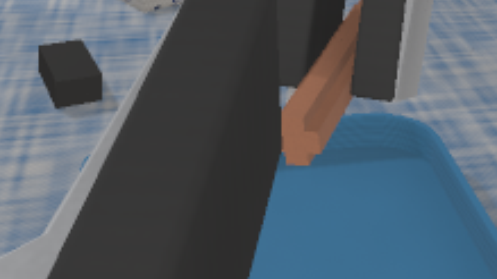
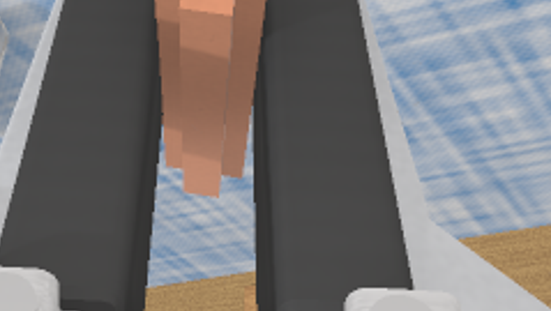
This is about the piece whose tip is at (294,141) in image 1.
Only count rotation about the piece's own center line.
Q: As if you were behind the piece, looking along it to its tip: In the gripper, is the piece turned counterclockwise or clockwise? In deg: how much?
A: clockwise, 6 degrees
